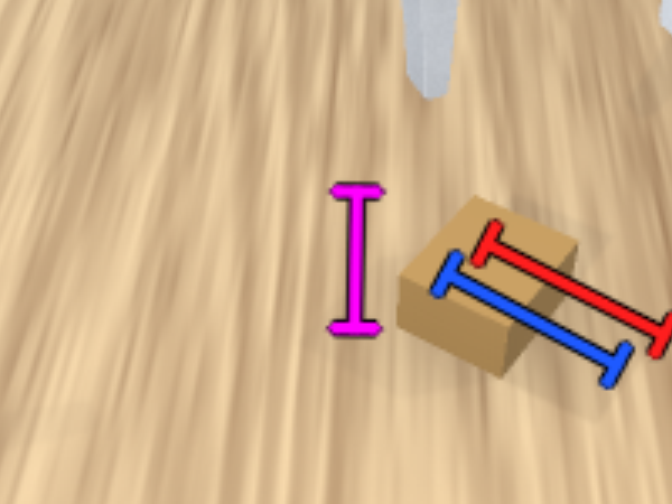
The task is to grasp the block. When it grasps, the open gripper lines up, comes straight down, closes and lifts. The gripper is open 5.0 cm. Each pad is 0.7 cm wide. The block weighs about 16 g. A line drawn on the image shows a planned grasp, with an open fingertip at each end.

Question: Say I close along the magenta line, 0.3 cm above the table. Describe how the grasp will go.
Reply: The fingers miss it, and close on air.
